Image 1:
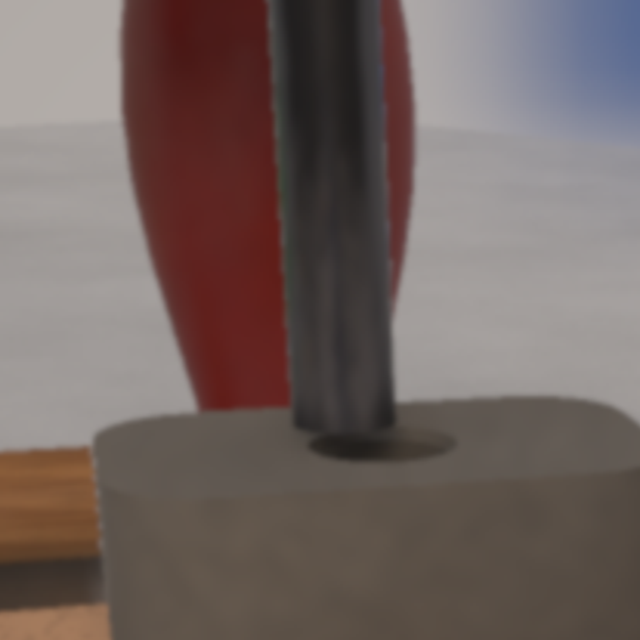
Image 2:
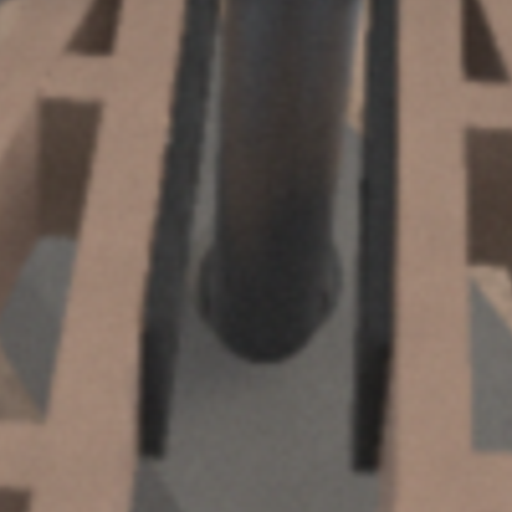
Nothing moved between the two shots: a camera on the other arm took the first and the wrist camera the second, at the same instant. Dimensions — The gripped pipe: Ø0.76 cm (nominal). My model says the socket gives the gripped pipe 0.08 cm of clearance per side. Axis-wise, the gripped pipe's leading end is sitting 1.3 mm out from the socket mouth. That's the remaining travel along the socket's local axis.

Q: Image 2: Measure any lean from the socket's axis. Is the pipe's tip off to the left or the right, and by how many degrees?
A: The right, 2°
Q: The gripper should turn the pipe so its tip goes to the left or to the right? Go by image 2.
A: So the tip goes to the left.
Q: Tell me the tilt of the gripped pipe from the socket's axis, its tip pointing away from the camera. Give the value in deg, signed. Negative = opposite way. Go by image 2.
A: 1
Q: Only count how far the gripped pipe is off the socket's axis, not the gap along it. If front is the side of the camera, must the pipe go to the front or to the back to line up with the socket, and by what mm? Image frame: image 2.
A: To the back, 3 mm.
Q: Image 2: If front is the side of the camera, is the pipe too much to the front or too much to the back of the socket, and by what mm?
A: Too much to the front, 3 mm.
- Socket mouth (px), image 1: x=383, y=444
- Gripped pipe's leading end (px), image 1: x=344, y=423
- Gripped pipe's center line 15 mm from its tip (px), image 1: x=334, y=215
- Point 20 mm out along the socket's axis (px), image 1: x=372, y=164
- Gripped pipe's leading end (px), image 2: x=265, y=309
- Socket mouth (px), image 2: x=265, y=274
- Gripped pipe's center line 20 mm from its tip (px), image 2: x=276, y=180
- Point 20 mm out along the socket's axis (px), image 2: x=286, y=139
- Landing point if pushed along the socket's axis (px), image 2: x=264, y=317
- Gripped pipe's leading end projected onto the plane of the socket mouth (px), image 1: x=345, y=440
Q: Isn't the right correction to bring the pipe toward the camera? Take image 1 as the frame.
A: Yes
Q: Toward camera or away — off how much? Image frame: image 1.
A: 1 mm away from the camera.
